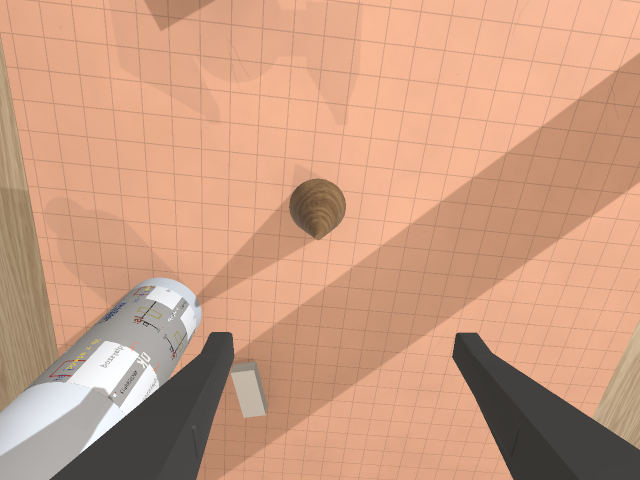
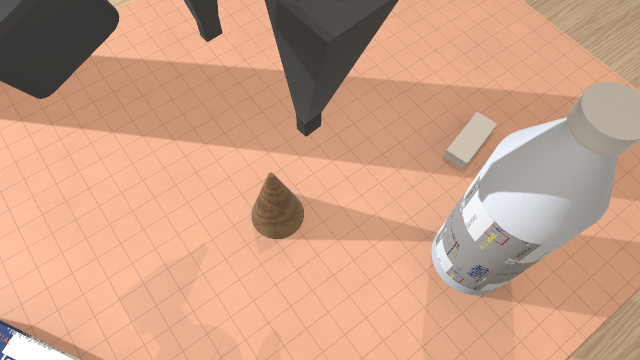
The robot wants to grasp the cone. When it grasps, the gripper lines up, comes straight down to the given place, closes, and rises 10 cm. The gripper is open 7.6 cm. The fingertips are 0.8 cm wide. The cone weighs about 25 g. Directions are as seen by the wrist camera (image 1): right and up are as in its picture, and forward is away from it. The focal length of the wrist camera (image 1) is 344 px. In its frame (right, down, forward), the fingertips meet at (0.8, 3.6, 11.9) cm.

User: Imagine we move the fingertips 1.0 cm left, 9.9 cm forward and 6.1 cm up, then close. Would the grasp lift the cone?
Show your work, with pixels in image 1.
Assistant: Open fingertips: (257, 200) and (377, 201)
Their height above the table: 5.1 cm
Way in: clear.
Between the pads: nothing. They close 0.5 cm to the side of it.
Answer: No

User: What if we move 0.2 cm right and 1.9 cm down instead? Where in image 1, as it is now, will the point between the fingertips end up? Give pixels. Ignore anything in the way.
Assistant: (350, 400)

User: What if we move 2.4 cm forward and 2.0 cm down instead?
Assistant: (340, 375)

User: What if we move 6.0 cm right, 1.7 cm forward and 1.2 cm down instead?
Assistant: (493, 362)

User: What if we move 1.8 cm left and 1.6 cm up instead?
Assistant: (292, 300)

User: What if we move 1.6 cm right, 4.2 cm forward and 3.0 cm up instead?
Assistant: (370, 254)

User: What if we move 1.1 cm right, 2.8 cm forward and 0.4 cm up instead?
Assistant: (365, 316)

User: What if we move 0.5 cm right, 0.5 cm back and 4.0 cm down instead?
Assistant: (359, 470)

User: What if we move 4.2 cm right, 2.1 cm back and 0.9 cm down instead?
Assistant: (496, 397)
